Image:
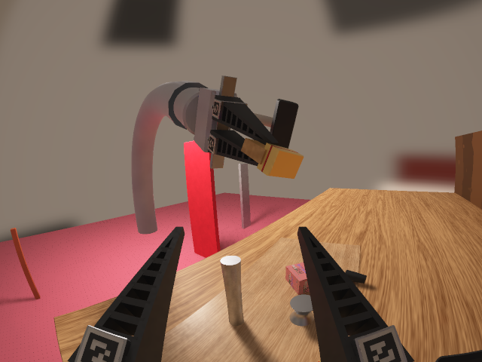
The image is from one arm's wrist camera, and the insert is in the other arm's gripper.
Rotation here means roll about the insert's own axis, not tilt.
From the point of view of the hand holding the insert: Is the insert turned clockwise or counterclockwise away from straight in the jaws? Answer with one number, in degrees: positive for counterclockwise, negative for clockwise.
11
